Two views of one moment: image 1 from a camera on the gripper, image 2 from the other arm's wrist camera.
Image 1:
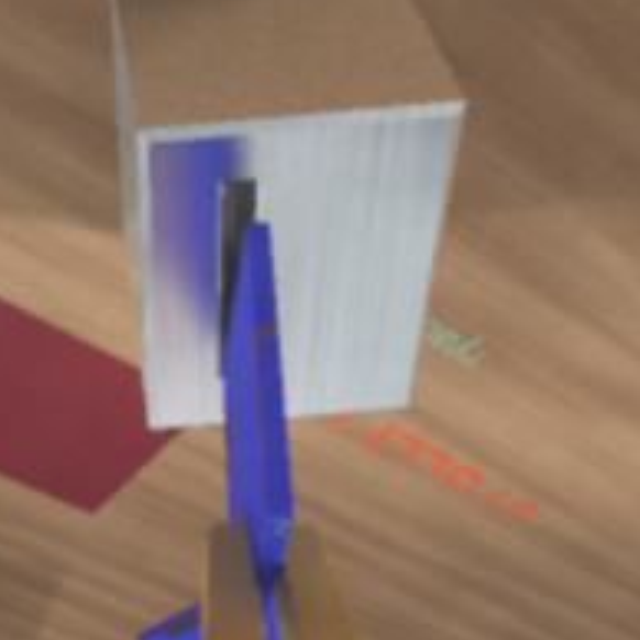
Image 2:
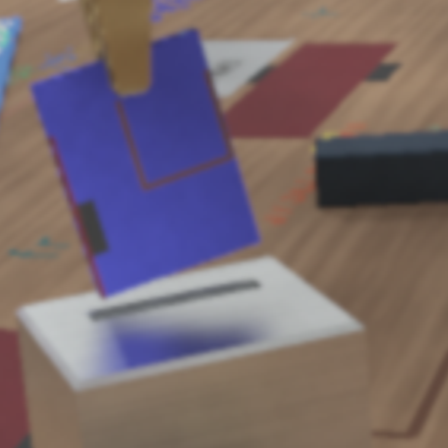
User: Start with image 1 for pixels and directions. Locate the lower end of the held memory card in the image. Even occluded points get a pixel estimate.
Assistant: (243, 304)
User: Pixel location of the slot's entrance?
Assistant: (237, 285)
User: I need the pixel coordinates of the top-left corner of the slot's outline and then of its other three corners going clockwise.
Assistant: (222, 184), (258, 181), (250, 372), (219, 375)
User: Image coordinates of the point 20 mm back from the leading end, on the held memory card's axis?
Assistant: (254, 470)
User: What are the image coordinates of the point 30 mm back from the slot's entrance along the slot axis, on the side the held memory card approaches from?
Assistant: (287, 500)
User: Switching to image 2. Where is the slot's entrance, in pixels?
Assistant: (176, 299)
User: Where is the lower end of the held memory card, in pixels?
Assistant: (180, 269)
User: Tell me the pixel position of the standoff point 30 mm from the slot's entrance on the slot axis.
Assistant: (157, 94)
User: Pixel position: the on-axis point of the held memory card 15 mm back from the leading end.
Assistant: (149, 171)
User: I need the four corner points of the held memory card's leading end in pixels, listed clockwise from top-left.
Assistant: (98, 296), (257, 239), (261, 242), (102, 300)
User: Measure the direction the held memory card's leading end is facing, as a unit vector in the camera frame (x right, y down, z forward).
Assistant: [0.30, 0.91, 0.27]
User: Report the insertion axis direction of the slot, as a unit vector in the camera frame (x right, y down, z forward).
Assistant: [0.11, 0.94, 0.32]
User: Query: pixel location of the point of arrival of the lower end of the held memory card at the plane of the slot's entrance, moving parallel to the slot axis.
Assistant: (182, 297)
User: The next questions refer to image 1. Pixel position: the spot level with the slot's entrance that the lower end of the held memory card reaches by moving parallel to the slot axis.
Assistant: (237, 277)
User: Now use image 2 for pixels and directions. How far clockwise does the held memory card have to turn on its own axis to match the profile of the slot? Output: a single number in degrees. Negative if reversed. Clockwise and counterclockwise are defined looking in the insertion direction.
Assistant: -4.0
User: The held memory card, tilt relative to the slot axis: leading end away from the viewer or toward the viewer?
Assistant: toward
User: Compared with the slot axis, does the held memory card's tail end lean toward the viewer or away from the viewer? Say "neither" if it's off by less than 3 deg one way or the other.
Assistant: neither
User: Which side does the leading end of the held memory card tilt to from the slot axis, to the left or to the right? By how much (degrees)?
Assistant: right, 11.5 deg
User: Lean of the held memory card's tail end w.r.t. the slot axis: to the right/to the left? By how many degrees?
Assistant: left, 11.5 deg
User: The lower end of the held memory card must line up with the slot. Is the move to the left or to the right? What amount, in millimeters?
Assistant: left, 1.0 mm
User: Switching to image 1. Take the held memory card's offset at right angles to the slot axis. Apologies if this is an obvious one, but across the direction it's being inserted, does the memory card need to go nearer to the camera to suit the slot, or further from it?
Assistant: further
